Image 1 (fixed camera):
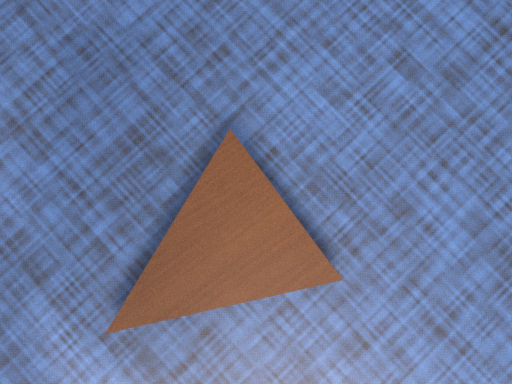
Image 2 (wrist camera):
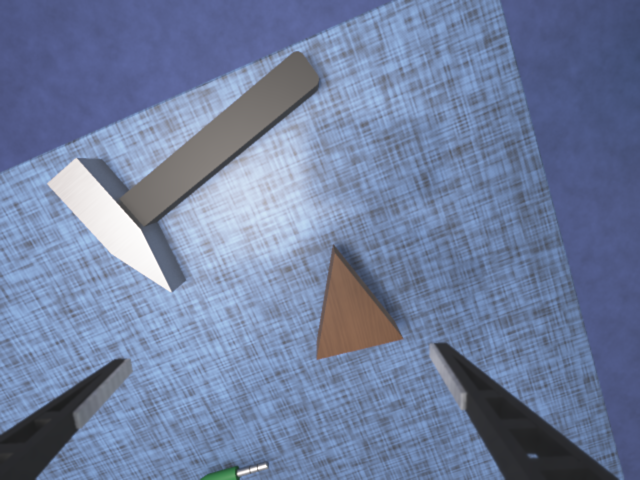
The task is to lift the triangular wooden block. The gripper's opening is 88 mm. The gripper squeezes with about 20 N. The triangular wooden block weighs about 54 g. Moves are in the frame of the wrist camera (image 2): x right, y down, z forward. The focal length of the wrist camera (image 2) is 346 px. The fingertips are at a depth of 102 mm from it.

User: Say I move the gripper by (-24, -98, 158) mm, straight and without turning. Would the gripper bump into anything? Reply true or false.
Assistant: true
